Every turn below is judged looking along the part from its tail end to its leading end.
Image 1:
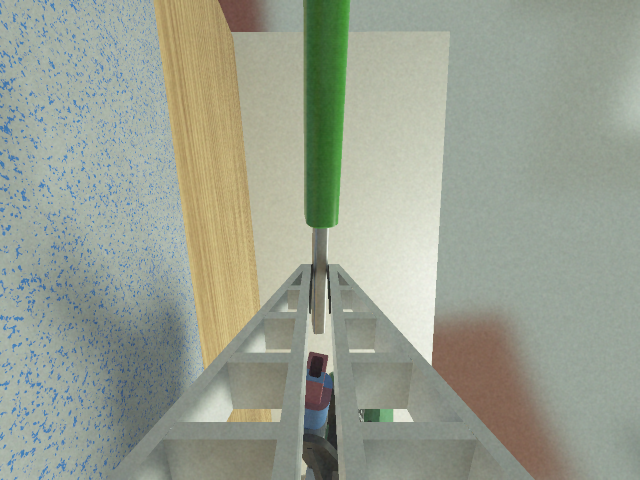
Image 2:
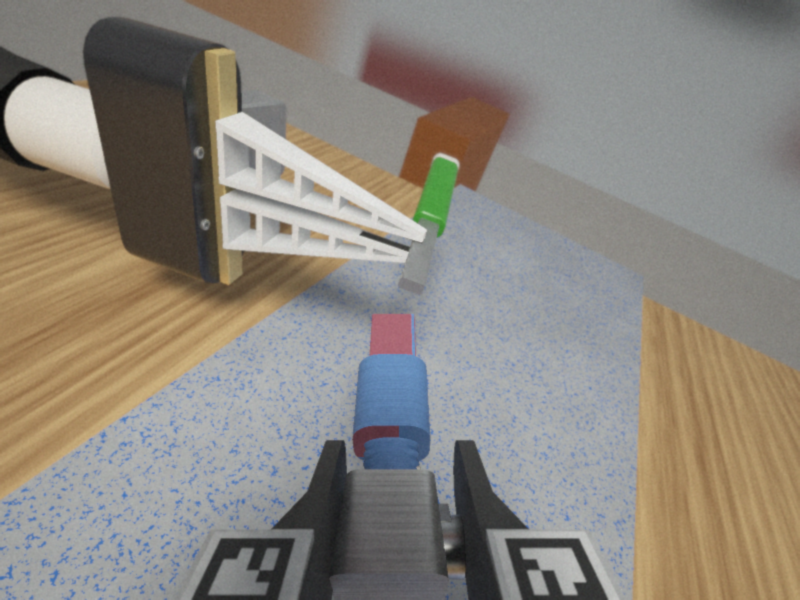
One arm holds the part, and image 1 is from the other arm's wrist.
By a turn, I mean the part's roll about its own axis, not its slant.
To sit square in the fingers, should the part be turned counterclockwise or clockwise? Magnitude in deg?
0 degrees
